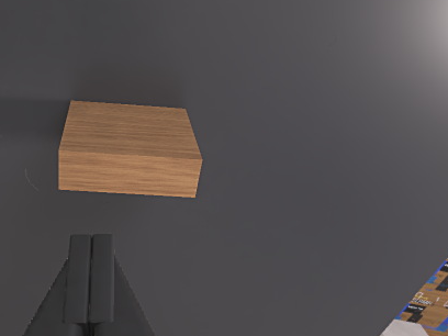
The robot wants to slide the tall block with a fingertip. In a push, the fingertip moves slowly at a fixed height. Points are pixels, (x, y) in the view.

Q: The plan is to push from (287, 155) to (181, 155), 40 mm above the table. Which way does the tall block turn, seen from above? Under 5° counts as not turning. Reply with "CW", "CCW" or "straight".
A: straight
